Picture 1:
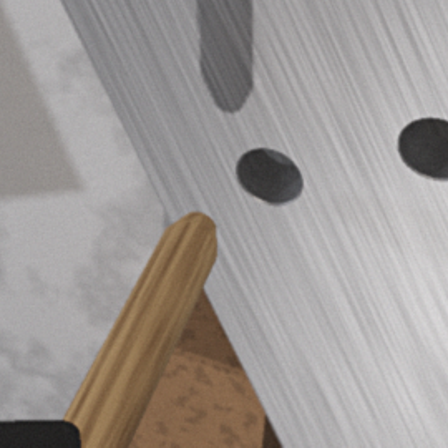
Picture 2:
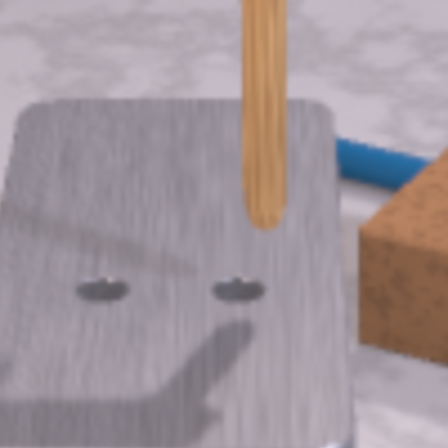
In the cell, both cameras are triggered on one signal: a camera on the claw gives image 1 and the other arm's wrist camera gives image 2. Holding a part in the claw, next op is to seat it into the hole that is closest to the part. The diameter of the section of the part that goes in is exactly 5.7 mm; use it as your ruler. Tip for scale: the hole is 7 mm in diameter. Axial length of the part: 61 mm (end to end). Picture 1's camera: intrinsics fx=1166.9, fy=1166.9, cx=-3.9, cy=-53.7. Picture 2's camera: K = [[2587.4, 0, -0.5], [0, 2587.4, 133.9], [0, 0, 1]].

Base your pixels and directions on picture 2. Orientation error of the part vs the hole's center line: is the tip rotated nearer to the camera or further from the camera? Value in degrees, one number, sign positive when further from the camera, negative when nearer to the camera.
-1.0
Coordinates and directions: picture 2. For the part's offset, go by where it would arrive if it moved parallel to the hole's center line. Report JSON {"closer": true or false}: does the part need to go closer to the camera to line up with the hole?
{"closer": false}
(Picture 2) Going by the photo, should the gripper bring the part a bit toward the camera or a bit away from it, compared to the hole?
A bit away from the camera, 2 mm.
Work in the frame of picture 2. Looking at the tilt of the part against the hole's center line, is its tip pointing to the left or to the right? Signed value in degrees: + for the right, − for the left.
0.2
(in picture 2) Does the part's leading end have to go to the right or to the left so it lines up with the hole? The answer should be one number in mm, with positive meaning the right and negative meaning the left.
-4
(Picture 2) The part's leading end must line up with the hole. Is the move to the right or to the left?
Left
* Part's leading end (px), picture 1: (199, 225)
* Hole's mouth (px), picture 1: (269, 177)
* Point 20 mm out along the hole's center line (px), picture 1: (211, 296)
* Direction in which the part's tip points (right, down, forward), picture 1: [0.44, -0.42, 0.79]
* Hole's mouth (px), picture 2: (238, 289)
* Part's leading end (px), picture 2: (265, 224)
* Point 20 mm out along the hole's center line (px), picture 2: (236, 154)
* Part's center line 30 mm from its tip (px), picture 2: (263, 10)
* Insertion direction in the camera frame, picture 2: [0.05, 0.91, 0.42]
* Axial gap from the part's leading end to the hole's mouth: 11 mm
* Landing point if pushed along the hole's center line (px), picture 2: (265, 296)
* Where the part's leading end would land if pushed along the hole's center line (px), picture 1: (231, 166)
